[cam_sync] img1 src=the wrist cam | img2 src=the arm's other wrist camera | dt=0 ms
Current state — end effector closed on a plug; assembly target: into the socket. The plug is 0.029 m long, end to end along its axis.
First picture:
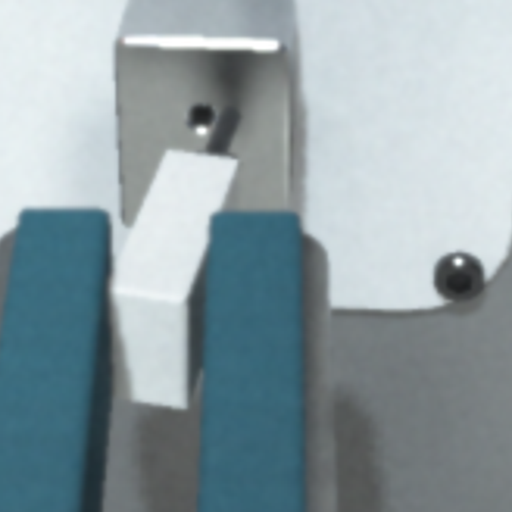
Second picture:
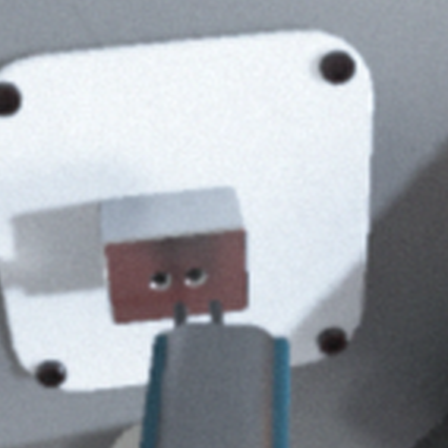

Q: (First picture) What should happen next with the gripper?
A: Tilt the plug's rear end 7.4 deg right and 3.8 deg towards the camera, pivoting on its tip. Shift the plug 2.5 mm left and 2.8 mm away from the camera. Then slide it straight in.
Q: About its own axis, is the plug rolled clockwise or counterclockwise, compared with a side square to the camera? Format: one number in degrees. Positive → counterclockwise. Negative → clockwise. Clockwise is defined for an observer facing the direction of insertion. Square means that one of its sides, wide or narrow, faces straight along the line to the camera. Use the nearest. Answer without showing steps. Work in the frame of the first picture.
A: +17.4
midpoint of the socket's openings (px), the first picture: [202, 141]
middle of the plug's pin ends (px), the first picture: [230, 139]
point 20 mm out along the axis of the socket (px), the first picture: [177, 272]
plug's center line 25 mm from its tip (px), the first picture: [159, 321]
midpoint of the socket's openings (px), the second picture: [177, 278]
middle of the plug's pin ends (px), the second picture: [197, 306]
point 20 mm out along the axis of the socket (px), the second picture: [192, 370]
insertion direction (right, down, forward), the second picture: [-0.18, -0.56, 0.81]
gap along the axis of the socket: 3.2 mm
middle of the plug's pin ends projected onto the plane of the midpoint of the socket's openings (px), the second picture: [194, 292]
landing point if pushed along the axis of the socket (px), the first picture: [233, 120]
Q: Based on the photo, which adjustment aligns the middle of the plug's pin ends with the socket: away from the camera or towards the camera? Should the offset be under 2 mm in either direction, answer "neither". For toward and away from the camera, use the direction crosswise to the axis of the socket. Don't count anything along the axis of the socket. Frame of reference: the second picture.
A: towards
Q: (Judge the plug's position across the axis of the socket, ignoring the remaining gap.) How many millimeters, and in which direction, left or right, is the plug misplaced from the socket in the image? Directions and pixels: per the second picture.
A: 2.2 mm, right
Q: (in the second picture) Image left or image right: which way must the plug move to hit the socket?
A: Image left
